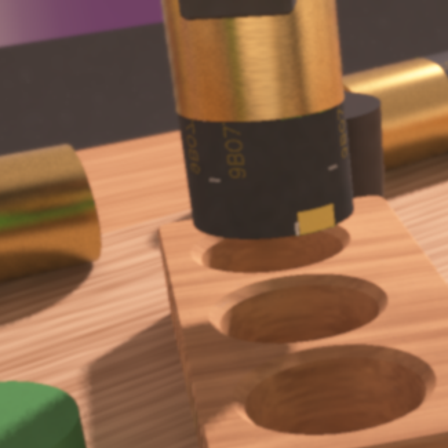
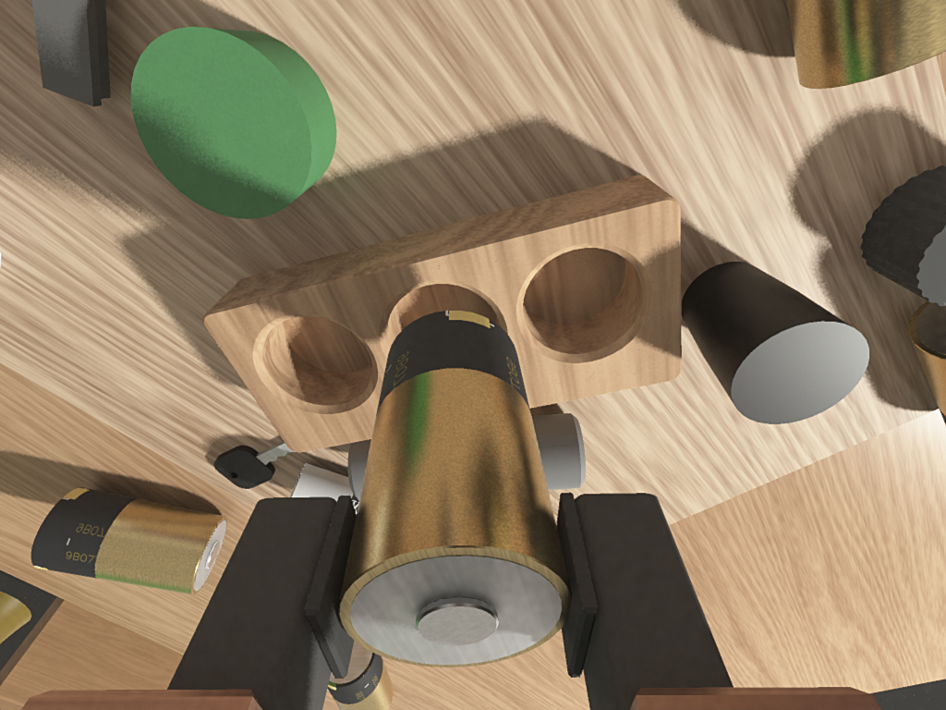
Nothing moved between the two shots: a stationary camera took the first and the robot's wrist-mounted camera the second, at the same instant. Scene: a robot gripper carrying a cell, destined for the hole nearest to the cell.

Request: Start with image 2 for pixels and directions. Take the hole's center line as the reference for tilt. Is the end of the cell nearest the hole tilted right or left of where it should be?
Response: left

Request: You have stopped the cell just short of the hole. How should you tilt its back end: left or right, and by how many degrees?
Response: Left, 3°

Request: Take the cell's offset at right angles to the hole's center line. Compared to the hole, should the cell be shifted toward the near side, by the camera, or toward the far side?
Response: Toward the far side, 3.8 mm.

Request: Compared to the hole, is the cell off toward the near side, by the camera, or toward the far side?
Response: Toward the near side, 3.8 mm.

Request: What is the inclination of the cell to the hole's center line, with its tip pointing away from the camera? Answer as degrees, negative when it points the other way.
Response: 0

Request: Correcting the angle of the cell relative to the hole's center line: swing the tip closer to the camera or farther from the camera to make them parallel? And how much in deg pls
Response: 0°
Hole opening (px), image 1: [299, 306]
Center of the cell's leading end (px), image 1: [274, 217]
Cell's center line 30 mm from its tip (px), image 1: [257, 70]
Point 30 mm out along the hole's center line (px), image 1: [283, 168]
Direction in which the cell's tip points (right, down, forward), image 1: [0.04, 0.92, 0.39]
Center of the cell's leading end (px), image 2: [453, 367]
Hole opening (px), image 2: [443, 339]
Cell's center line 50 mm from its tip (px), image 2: [456, 546]
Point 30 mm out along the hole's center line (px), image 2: [436, 406]
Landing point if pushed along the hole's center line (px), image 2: [455, 329]
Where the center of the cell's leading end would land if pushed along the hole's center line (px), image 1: [284, 300]
